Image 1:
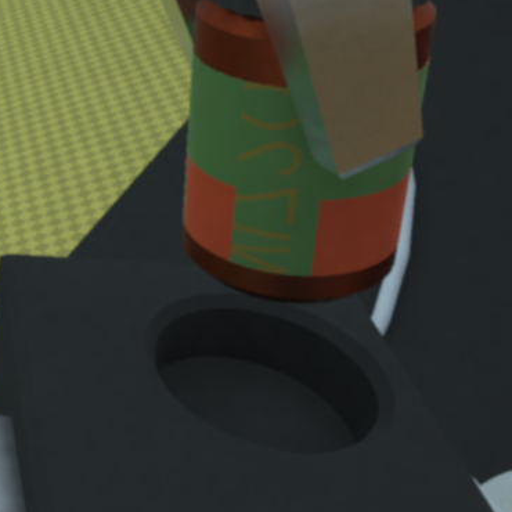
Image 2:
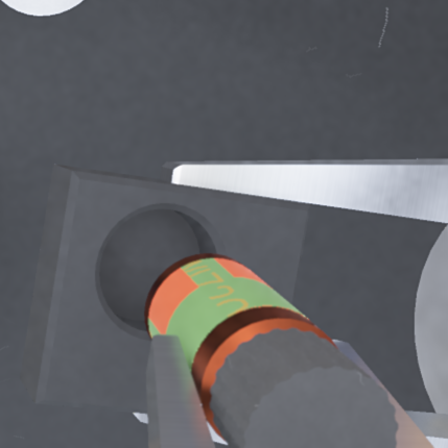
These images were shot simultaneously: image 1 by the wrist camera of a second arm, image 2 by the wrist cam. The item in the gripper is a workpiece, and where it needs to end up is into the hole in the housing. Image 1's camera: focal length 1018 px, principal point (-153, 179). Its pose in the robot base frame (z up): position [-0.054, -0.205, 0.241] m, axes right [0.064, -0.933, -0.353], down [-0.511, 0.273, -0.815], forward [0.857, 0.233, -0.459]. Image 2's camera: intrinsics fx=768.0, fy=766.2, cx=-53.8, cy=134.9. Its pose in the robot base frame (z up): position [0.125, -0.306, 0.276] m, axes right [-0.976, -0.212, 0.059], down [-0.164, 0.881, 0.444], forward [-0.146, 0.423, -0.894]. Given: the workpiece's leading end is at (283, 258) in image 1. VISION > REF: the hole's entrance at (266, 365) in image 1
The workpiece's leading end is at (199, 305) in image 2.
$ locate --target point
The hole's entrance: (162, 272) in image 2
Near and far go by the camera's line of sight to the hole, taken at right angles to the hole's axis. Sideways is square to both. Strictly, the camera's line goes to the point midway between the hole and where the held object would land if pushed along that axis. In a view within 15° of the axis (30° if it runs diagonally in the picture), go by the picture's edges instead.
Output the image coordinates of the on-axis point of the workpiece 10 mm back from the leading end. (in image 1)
(291, 184)

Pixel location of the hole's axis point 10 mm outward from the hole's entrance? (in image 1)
(286, 304)

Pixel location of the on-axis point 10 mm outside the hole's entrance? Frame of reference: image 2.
(182, 284)

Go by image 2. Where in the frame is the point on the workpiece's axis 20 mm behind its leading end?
(243, 353)

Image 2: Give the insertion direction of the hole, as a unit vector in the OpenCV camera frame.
[-0.14, -0.06, 0.99]

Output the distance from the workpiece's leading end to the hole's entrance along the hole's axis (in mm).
17 mm

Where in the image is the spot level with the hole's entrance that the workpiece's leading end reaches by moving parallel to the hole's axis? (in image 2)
(163, 283)

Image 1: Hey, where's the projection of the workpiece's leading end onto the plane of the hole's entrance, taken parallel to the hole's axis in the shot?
(248, 367)

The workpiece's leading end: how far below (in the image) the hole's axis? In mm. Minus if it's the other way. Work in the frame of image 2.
2

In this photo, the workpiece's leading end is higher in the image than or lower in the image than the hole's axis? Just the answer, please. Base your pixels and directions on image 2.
lower

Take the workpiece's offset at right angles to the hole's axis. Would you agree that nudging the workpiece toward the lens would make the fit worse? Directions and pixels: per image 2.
No

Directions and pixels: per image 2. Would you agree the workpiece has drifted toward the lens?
No

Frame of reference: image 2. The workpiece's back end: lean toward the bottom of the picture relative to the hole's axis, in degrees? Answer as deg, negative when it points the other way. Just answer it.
9

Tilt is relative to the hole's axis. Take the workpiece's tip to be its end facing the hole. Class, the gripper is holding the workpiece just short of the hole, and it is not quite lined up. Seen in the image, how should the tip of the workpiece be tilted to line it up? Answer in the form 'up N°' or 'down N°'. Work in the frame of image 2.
down 9°

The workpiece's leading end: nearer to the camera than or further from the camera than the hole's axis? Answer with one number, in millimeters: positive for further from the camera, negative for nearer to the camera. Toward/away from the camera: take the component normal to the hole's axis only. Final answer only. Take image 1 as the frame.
-2
